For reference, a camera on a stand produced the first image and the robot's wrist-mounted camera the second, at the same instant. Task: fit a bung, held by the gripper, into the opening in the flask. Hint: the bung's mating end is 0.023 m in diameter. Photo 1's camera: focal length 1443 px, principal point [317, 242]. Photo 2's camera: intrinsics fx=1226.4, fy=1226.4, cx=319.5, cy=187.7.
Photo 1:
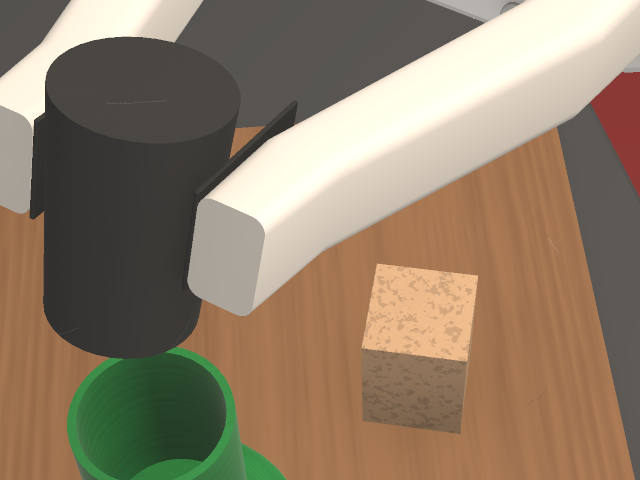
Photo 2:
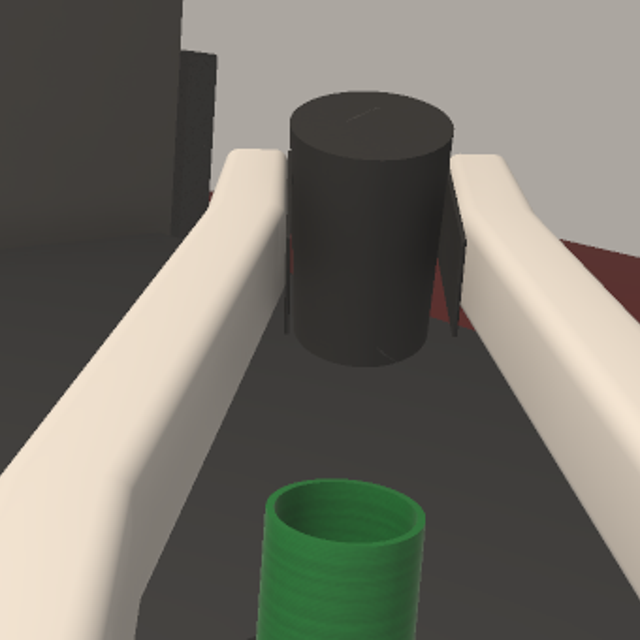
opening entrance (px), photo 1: [151, 416]
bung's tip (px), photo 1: [122, 305]
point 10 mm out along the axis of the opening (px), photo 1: [142, 383]
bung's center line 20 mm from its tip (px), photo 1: [133, 191]
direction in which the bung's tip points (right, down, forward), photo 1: [-0.16, 0.78, 0.61]
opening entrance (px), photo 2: [345, 510]
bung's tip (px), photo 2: [360, 327]
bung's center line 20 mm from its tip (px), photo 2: [366, 219]
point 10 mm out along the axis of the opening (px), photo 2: [350, 453]
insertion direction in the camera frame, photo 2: [-0.07, 0.98, 0.16]
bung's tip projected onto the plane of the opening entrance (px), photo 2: [345, 510]
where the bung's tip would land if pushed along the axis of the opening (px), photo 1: [150, 417]
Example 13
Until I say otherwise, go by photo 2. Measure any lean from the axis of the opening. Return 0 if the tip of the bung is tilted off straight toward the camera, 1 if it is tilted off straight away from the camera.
1
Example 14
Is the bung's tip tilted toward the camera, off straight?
No.
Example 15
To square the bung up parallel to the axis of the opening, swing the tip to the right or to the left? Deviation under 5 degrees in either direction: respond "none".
none
